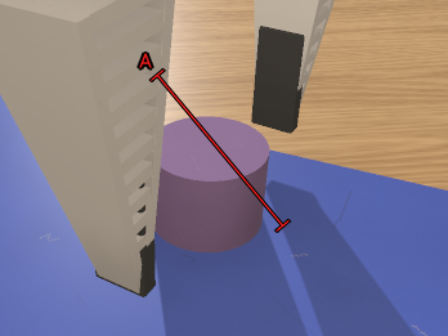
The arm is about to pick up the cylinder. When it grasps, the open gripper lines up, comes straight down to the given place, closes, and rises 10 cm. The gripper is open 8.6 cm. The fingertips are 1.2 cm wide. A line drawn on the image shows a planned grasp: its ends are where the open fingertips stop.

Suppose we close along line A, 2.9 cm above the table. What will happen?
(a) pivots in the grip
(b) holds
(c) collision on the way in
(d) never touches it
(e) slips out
d
